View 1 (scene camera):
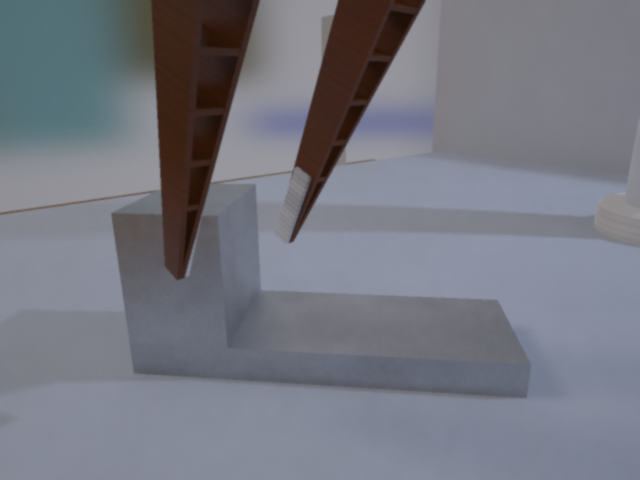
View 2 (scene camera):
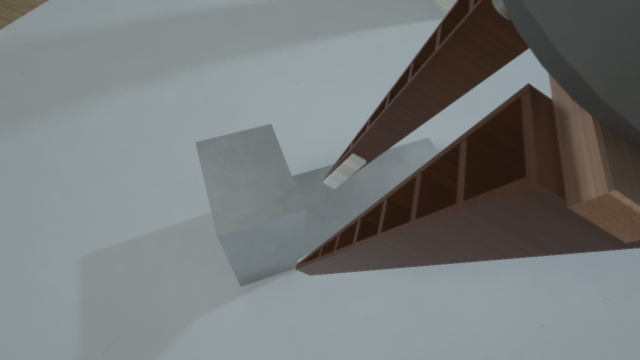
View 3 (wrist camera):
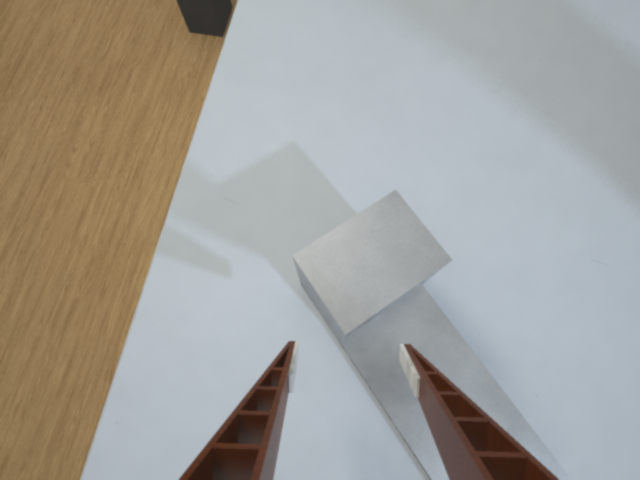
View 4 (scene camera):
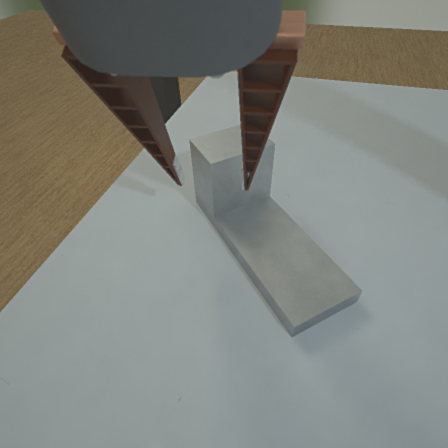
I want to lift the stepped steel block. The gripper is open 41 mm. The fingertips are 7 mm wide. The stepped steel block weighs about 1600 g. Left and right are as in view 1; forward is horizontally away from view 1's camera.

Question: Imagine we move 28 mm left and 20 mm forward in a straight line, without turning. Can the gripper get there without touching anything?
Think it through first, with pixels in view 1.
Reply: Path of the gripper's tip: (235, 252) to (168, 236)
Height above the table: 51 mm to 51 mm
After 18 mm, a finger hits the stepped steel block at (239, 225).
Answer: No
